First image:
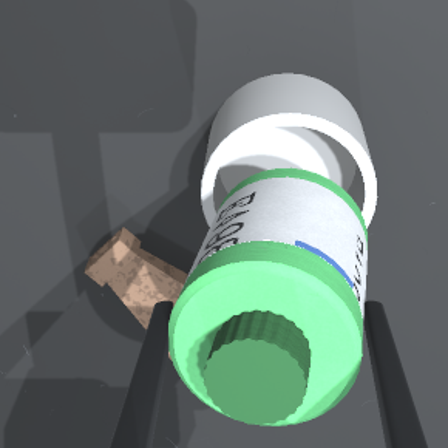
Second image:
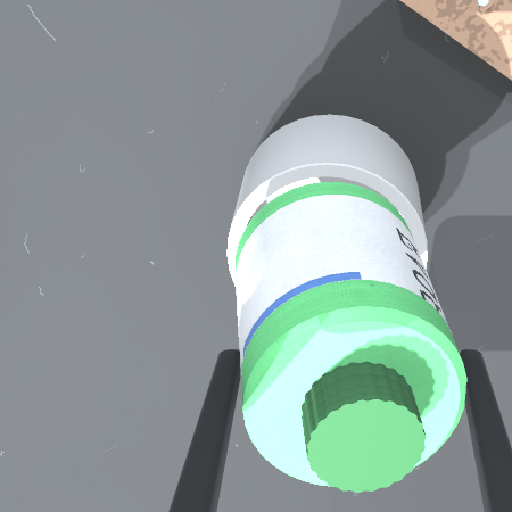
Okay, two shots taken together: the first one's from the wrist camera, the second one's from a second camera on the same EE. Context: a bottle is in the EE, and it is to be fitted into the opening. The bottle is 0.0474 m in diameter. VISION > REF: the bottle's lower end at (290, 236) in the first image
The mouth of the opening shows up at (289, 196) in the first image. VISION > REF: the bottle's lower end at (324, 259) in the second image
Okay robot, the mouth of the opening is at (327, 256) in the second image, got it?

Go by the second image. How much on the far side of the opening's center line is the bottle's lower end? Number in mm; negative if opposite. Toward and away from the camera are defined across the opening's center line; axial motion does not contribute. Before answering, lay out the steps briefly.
The second image: leading end at (324, 259), opening at (327, 256)
The first image: leading end at (290, 236), opening at (289, 196)
Let g be the gap along the axis, d the offset away from the second image's camera, and s the offset to the right in the second image
s ≈ -0.6 mm
In the second image it looks 0.8 mm out along the axis: 0.47 g + 0.88 d = 0.8
In the first image it looks 12.4 mm out along the axis: 0.45 g - 0.89 d - 0.1 s = 12.4
Solving: g = 14.2 mm, d = -6.7 mm
So: -6.7

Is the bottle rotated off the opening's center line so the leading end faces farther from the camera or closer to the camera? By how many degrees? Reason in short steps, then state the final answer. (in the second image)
Leading end at (324, 259)
50 mm back along its center line: (350, 374)
If it were straight, that would be at (319, 367)
The difference has a component of 6.5 px farther from the camera
At about 3.83 px/mm, that's 6.5 / 3.83 = 1.7 mm
Its rear end leans asin(1.7 / 50) = 2° that way, so its leading end points closer to the camera
So: 2° closer
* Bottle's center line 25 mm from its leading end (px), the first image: (280, 277)
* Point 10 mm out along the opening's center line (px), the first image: (289, 211)
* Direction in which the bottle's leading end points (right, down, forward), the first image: [0.14, -0.40, 0.91]
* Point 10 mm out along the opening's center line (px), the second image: (326, 273)
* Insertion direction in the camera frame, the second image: [0.00, -0.44, 0.90]
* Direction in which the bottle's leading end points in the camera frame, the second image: [-0.14, -0.47, 0.87]
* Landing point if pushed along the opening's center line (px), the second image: (326, 235)
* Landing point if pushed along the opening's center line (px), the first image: (289, 215)
